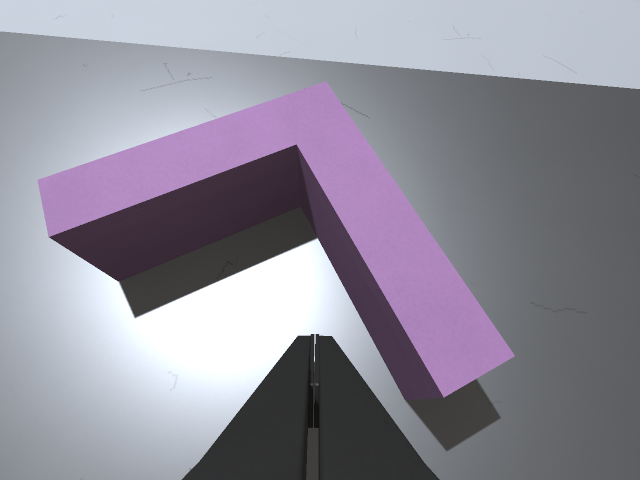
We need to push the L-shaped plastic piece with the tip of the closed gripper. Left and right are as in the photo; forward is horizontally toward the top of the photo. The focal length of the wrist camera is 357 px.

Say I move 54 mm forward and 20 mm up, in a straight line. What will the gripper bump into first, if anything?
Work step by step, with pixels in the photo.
Path of the gripper's tip: (314, 351) to (317, 134)
Height above the table: 10 mm to 30 mm
After 28 mm, a finger hits the L-shaped plastic piece at (333, 225).
Answer: The L-shaped plastic piece
